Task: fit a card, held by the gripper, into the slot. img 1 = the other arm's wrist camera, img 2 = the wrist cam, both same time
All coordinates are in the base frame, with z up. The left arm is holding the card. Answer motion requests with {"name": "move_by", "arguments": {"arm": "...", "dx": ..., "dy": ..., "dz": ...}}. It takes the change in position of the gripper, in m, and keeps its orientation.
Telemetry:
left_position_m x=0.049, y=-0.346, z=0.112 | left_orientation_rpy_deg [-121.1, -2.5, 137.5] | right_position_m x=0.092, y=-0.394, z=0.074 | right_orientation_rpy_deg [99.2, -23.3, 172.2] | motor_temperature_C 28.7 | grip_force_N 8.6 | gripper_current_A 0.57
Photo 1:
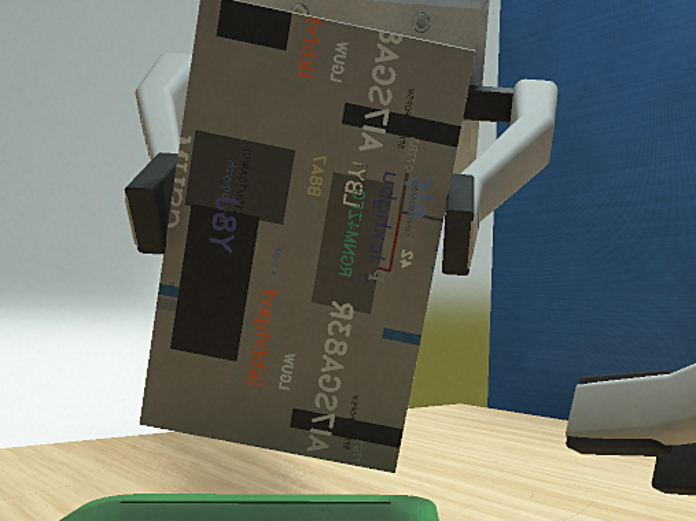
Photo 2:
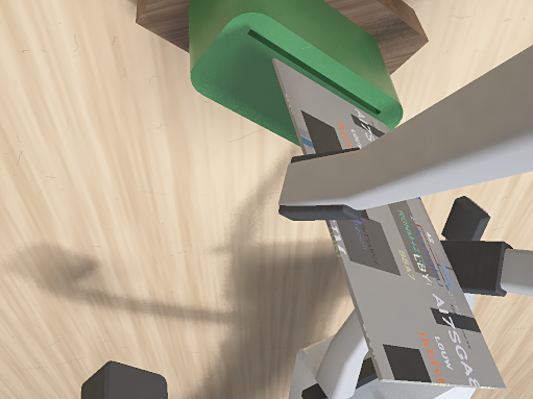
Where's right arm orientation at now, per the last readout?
[99.2, -23.3, 172.2]
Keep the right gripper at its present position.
{"name": "move_by", "arguments": {"arm": "right", "dx": 0.000, "dy": 0.000, "dz": 0.000}}
